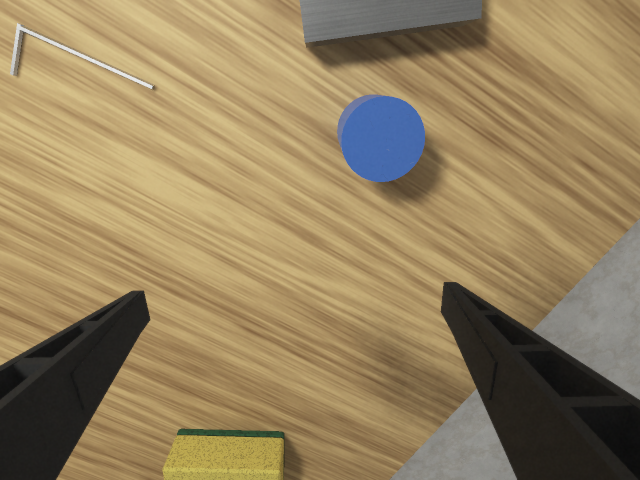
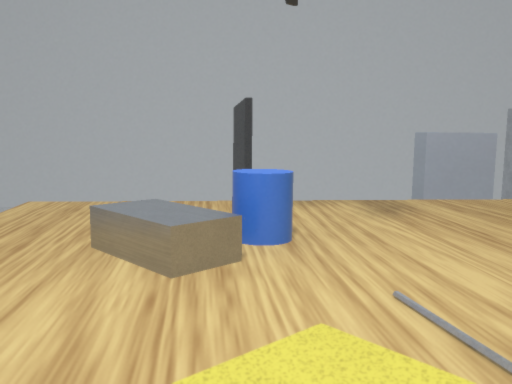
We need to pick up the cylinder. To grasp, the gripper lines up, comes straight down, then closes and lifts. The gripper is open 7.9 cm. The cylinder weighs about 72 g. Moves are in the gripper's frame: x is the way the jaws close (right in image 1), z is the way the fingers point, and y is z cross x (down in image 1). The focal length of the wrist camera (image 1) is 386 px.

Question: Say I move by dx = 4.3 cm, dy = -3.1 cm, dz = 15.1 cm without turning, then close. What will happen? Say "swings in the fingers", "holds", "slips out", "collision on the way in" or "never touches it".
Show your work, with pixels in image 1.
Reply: Open fingertips: [312, 127] and [444, 123]
Their height above the table: 2.1 cm
Way in: clear.
The fingers overlap it by 3.0 cm from their tips.
Width at the pads: 4.4 cm
Once gripped, the pads press on it about 5° from head-on.
Weight: about 72 g
Center of mass: [376, 135], 0.5 cm horizontally from the middle of where it's gripped
The pads can hold that.
Answer: holds

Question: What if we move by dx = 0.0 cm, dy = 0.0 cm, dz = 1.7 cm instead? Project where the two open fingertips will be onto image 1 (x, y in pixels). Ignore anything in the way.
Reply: [169, 277] and [425, 269]

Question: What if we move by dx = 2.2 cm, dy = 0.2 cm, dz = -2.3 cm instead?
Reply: [209, 364] and [577, 355]

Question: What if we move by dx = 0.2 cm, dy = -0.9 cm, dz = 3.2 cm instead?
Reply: [186, 232] and [420, 225]

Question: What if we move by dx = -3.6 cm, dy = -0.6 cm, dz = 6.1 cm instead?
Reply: [119, 218] and [311, 212]
